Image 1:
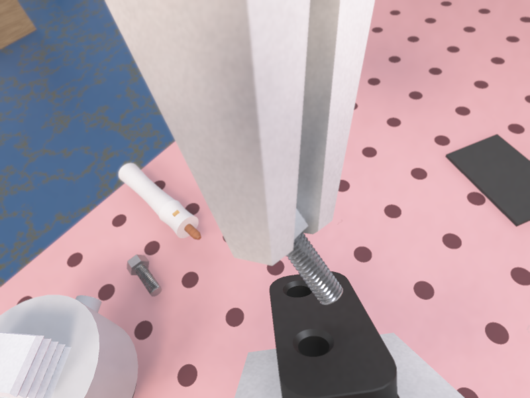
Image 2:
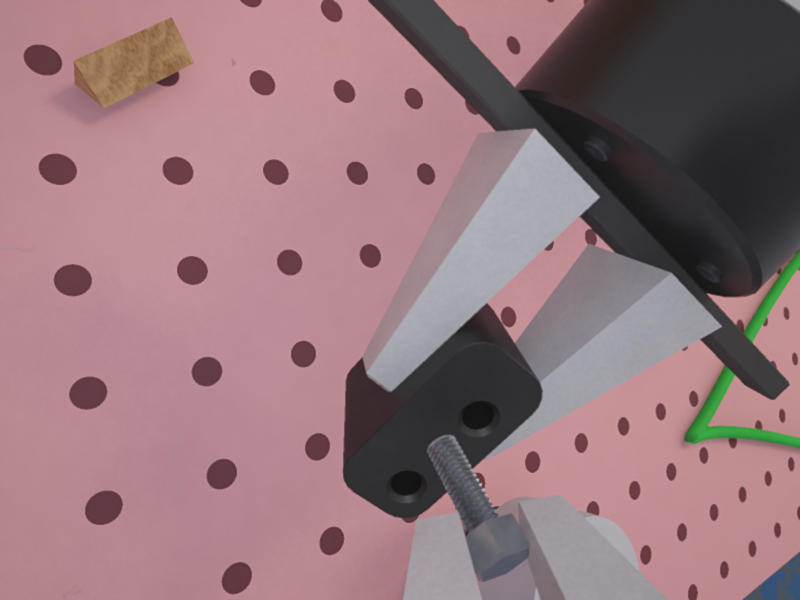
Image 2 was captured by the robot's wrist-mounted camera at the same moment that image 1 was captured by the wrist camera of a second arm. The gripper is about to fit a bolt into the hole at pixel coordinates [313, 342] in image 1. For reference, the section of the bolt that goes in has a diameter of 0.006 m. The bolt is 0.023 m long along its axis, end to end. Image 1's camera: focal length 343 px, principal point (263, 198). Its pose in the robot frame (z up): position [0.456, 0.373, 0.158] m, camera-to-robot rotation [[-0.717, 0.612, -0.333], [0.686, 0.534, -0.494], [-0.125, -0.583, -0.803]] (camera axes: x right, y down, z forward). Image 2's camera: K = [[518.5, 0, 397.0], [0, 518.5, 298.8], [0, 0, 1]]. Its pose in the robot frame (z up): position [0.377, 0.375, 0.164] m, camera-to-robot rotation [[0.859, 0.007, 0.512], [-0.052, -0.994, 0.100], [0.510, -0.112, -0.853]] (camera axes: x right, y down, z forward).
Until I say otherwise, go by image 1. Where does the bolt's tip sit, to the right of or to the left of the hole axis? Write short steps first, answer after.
Tip at (331, 295), hole at (313, 342)
Gap along the axis ≈ 6.1 mm
Pushed straight in, it lands at (333, 319)
Its miss has a component of 22.3 px to the right
Scale that way ≈ 4.72 px/mm
Offset = 22.3 / 4.72 = 4.7 mm
Answer: right
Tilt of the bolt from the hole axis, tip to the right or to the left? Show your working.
Tip at (331, 295)
10 mm back along its center line: (306, 260)
If it were straight, that would be at (328, 253)
The difference has a component of 22.3 px to the left
At about 4.77 px/mm, that's 22.3 / 4.77 = 4.7 mm
Its tail end leans asin(4.7 / 10) = 28° that way, so its tip points to the right
Answer: right
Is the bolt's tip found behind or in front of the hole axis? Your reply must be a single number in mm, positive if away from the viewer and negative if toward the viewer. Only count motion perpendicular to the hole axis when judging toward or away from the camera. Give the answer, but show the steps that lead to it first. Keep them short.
Image 1: tip at (331, 295), hole at (313, 342)
Image 2: tip at (440, 444), hole at (479, 419)
Let g be the gap along the axis, d the offset away from image 1's camera, and s the offset to the right in image 1
s ≈ 4.7 mm
In image 1 it looks 9.1 mm out along the axis: 0.78 g + 0.63 d - 0.02 s = 9.1
In image 2 it looks -8.2 mm across the axis (right is positive): -0.95 d - 0.31 s = -8.2
Solving: g = 6.1 mm, d = 7.1 mm
Answer: 7.1
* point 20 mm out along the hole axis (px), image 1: (304, 253)
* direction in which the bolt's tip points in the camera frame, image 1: [0.57, 0.80, 0.20]
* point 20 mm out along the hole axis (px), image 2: (506, 491)
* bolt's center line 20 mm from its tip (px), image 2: (496, 548)
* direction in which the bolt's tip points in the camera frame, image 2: [-0.38, -0.64, 0.67]
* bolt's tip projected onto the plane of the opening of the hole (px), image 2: (436, 424)
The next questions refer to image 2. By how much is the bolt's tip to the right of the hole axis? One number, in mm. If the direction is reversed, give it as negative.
-8.4
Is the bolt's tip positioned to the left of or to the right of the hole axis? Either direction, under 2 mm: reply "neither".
left
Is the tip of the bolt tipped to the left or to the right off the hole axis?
left
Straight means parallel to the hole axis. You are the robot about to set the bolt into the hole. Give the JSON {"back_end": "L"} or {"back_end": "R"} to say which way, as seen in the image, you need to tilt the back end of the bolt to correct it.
{"back_end": "L"}
